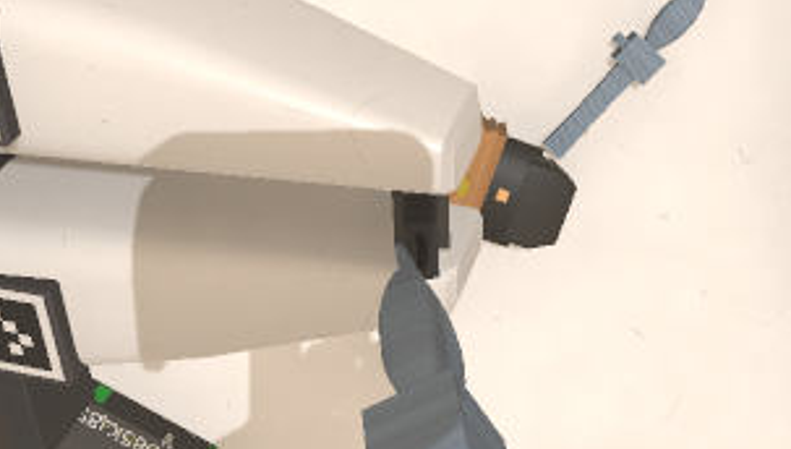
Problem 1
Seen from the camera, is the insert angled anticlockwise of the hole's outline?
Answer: Yes

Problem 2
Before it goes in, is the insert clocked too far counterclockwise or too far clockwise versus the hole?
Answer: counterclockwise

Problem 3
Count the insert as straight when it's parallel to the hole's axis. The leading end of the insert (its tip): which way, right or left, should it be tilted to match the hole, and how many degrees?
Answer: Right, 6.1°

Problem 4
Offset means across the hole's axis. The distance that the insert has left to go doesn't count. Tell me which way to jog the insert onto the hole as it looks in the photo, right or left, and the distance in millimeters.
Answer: Right, 1.9 millimeters

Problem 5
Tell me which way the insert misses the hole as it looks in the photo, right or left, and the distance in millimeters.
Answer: Left, 1.9 millimeters

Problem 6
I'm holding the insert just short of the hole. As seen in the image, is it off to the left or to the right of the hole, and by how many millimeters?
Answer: To the left, 1.9 mm

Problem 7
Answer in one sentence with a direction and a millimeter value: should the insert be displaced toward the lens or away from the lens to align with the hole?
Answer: It should be displaced 0.7 mm away from the lens.

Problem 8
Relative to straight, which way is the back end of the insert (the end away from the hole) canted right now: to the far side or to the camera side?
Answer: Far side

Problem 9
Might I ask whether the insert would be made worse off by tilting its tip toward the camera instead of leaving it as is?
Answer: Yes
